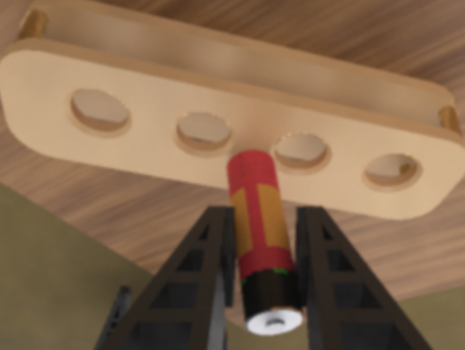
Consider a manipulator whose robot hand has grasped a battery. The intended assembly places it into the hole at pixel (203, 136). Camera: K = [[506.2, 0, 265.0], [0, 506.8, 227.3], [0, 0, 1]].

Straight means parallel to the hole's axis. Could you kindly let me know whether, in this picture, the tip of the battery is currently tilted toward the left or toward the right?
The tip is tilted toward the left.

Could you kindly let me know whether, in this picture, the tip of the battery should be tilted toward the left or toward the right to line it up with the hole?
The tip should be tilted toward the right.

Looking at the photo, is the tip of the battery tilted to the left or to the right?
To the left.

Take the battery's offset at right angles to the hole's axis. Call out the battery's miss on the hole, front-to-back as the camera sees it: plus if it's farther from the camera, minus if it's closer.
+8.6 mm

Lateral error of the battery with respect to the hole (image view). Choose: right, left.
Right

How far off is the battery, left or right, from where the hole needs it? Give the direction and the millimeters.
14.2 mm right

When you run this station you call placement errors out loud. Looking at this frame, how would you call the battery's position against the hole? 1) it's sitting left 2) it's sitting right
2
